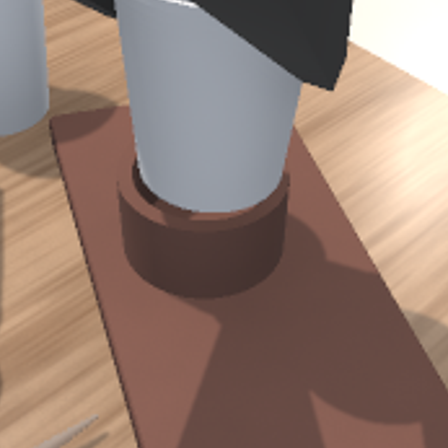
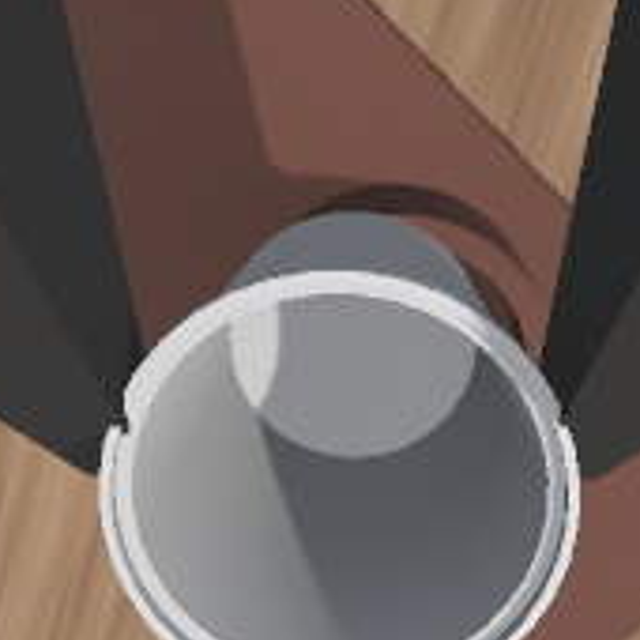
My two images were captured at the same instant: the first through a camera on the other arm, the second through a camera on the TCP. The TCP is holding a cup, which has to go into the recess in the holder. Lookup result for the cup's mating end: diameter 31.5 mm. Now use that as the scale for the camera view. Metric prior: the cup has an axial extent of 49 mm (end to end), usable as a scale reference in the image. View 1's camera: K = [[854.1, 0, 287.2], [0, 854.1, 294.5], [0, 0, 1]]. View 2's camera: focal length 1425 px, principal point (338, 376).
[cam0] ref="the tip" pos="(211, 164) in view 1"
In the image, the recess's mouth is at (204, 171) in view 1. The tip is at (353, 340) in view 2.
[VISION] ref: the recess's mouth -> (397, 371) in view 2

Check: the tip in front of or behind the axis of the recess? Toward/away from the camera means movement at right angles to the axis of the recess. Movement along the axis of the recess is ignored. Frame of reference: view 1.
In front

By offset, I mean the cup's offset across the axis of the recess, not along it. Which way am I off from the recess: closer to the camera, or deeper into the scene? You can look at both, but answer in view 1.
Closer to the camera.

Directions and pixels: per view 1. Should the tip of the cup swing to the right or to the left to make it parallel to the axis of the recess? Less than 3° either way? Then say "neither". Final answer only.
neither

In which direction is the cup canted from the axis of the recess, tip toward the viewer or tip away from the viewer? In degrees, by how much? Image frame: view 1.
0°

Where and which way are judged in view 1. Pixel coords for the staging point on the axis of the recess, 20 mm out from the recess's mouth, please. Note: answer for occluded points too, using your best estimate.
(203, 100)

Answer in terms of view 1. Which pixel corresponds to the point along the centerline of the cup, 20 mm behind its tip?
(214, 87)

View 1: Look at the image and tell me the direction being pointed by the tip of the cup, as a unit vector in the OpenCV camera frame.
[-0.10, 0.67, 0.74]

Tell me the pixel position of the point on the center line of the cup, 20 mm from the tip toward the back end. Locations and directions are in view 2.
(348, 394)

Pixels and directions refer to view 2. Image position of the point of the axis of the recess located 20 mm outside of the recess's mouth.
(401, 423)

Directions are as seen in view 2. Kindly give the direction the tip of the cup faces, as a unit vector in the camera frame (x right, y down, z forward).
[0.04, -0.32, 0.95]

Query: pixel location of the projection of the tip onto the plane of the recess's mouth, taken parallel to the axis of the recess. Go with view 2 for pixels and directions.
(353, 319)

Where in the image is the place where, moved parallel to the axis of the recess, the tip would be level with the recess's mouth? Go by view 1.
(211, 196)
